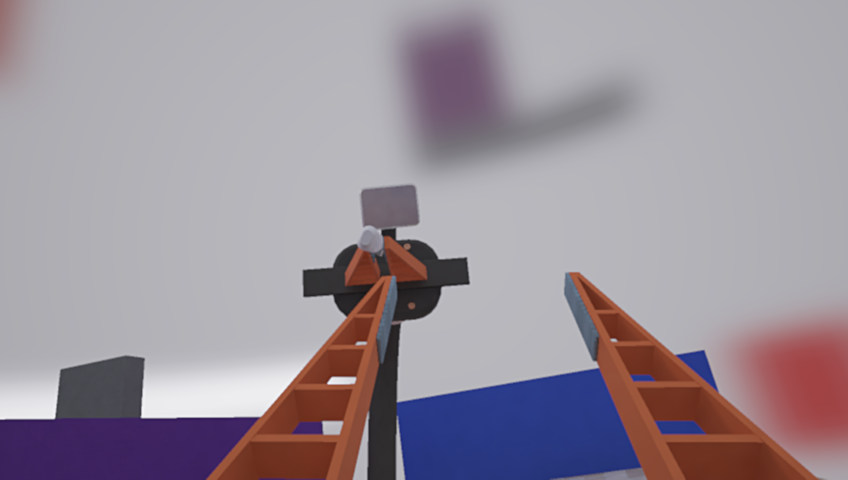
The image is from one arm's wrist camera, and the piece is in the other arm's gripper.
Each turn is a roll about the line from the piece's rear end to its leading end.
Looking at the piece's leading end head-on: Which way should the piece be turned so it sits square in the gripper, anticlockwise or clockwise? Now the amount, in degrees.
Anticlockwise, 27.6°
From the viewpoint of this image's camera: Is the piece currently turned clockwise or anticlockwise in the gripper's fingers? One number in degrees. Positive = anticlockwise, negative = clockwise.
-27.6
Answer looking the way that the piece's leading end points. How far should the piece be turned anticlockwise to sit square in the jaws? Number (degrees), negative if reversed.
-27.6
